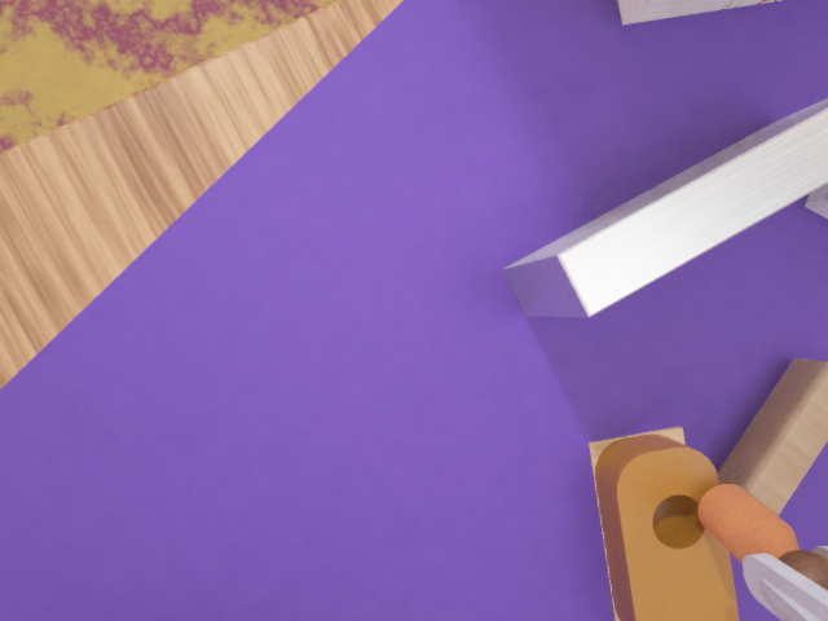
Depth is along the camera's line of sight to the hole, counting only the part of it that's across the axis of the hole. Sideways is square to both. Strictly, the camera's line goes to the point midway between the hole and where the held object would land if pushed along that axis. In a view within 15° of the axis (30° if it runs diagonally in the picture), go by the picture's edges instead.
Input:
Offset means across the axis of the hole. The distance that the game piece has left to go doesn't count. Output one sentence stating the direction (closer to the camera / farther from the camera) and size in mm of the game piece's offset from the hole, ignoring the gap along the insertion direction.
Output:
The game piece is 8.0 mm farther from the camera.
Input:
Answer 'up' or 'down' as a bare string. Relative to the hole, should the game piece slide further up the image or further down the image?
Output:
down
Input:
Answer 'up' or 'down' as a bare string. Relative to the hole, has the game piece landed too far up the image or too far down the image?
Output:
up
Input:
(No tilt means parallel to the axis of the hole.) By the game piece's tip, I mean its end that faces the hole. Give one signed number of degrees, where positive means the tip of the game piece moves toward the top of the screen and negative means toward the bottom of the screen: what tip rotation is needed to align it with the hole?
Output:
-8.0
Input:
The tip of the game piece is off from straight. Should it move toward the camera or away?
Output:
away
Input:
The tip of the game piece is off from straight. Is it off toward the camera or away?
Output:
toward
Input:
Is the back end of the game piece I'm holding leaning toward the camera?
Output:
No.
